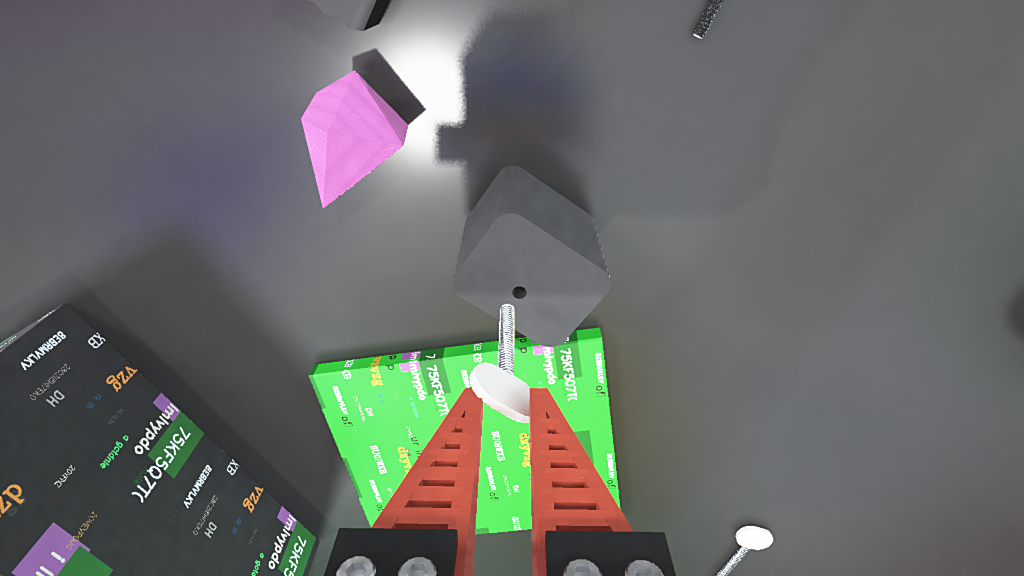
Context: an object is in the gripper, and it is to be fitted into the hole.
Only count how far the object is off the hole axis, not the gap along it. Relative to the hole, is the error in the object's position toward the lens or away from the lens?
Toward the lens
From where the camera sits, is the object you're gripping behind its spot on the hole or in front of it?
In front
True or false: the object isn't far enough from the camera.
True
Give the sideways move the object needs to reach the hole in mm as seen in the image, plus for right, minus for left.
+3 mm
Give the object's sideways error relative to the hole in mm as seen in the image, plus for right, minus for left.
-3 mm
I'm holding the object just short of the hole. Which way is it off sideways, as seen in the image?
Left.
